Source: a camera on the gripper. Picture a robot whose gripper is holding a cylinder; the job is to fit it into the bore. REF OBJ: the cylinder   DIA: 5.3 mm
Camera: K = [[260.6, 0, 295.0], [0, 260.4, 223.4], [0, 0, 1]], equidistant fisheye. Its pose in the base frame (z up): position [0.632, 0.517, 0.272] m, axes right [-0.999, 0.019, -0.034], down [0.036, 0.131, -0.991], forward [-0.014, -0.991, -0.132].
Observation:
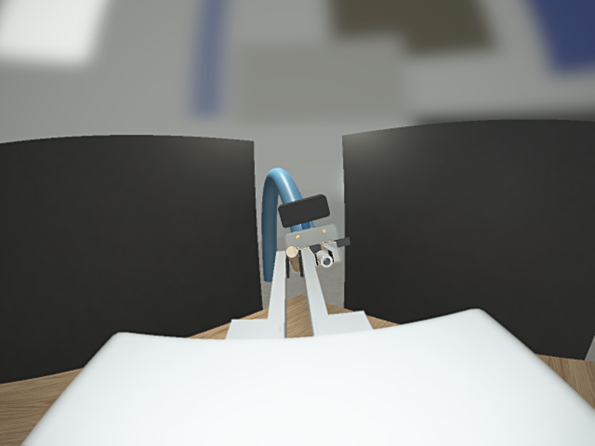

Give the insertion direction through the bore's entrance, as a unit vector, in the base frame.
[0.00, -0.99, -0.14]
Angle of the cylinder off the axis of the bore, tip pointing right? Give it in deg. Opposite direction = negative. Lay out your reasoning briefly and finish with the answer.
Tip at [297, 268]
50 mm back along its center line: [292, 255]
If it were straight, that would be at [299, 283]
The difference has a component of 6.4 px left
At about 2.0 px/mm, that's 6.4 / 2.0 = 3.2 mm
Its tail end leans asin(3.2 / 50) = 4° that way, so its tip points right
=> 4
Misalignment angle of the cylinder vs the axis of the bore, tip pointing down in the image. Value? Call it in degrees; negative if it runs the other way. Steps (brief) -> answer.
Tip at [297, 268]
50 mm back along its center line: [292, 255]
If it were straight, that would be at [299, 283]
The difference has a component of 28.1 px up in the image
At about 1.96 px/mm, that's 28.1 / 1.96 = 14.3 mm
Its tail end leans asin(14.3 / 50) = 17° that way, so its tip points down in the image
=> 17
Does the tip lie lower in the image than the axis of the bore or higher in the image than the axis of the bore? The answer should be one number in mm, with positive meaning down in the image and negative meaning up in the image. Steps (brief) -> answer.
Tip at [297, 268], bore at [326, 261]
Gap along the axis ≈ 29.8 mm
Pushed straight in, it lands at [296, 262]
Its miss has a component of 0.5 px down in the image
Scale that way ≈ 1.23 px/mm
Offset = 0.5 / 1.23 = 0.4 mm
=> 0.4
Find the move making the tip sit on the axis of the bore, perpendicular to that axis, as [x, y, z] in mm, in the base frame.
[-24.5, 0.1, -0.5]
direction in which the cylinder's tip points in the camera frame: [0.05, 0.30, 0.95]
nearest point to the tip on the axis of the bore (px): [332, 267]
